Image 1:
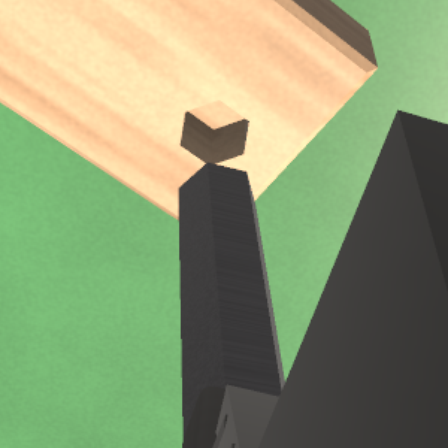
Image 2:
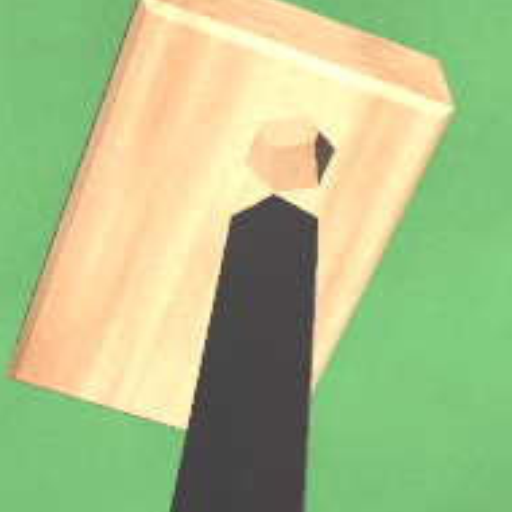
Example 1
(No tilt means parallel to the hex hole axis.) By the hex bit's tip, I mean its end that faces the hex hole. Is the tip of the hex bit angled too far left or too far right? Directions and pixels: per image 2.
Too far right
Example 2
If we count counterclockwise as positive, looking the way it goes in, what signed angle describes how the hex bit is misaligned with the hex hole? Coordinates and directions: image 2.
22°
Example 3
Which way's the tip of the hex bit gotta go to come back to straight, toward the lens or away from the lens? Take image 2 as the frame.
Toward
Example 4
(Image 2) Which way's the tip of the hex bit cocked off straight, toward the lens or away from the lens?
Away
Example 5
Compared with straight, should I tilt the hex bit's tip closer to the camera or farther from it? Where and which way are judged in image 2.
Closer to the camera.
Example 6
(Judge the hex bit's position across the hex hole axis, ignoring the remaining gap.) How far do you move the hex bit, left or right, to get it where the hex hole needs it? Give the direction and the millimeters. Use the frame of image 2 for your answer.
1.6 mm right
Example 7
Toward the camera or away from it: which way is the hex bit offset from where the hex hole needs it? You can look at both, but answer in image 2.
Toward
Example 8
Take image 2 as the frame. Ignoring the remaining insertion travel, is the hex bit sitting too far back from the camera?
No.
